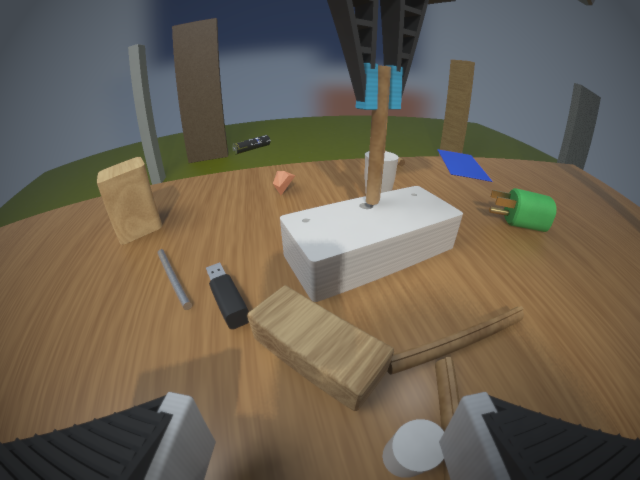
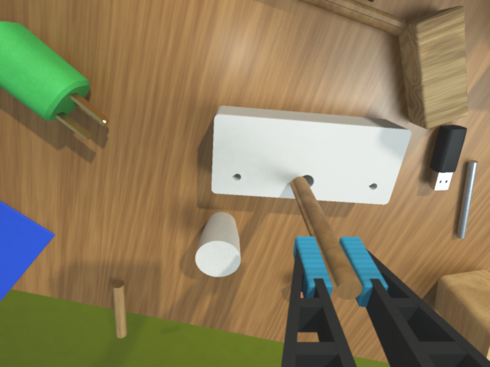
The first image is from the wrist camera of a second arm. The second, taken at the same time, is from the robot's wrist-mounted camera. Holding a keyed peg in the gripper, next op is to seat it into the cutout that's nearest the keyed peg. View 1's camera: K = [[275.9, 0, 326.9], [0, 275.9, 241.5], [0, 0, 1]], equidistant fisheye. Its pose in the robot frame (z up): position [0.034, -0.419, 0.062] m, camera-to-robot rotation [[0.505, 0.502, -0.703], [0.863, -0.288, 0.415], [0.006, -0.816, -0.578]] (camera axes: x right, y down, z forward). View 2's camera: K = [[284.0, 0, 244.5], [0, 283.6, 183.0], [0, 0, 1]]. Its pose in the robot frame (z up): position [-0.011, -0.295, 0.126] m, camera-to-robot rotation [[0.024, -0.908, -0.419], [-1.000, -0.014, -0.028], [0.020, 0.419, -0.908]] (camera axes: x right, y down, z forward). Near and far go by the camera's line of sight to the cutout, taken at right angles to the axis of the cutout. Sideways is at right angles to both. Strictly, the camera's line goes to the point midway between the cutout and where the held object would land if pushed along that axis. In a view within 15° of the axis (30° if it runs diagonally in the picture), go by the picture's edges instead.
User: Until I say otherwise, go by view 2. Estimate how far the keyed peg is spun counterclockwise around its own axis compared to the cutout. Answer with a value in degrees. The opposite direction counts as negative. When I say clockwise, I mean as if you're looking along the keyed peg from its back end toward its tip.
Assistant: +4
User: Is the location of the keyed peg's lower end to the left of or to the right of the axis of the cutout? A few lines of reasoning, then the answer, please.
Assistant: Tip at [299, 182], cutout at [306, 181]
Gap along the axis ≈ 1.7 mm
Pushed straight in, it lands at [298, 181]
Its miss has a component of 6.6 px left
Scale that way ≈ 1.93 px/mm
Offset = 6.6 / 1.93 = 3.4 mm
So: left
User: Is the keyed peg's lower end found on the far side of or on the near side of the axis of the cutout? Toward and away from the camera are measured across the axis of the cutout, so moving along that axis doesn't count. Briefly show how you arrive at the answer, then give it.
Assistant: View 2: tip at [299, 182], cutout at [306, 181]
View 1: tip at [372, 201], cutout at [366, 205]
Let g be the gap along the axis, d the offset away from view 2's camera, and s the offset to the right in view 2
s ≈ -3.4 mm
In view 2 it looks -1.1 mm out along the axis: 0.47 g + 0.88 d + 0.02 s = -1.1
In view 1 it looks 2.6 mm out along the axis: 0.89 g + 0.16 d - 0.43 s = 2.6
Solving: g = 1.6 mm, d = -2.1 mm
So: near side
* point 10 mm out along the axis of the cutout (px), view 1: [367, 189]
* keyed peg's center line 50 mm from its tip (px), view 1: [379, 112]
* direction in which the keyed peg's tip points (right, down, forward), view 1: [-0.01, 0.82, 0.58]
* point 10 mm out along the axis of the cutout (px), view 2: [310, 190]
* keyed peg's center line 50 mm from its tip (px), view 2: [326, 240]
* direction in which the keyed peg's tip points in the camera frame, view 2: [-0.02, -0.42, 0.91]
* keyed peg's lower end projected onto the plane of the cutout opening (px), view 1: [371, 204]
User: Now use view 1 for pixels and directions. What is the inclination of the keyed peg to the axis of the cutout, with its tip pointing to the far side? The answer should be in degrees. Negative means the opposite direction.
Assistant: 0
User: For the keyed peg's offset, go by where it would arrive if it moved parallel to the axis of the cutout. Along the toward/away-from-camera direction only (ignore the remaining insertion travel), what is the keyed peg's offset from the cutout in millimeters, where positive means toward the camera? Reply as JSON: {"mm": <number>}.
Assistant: {"mm": -2.5}
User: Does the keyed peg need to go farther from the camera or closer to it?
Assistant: Closer to the camera, by 2.5 mm.
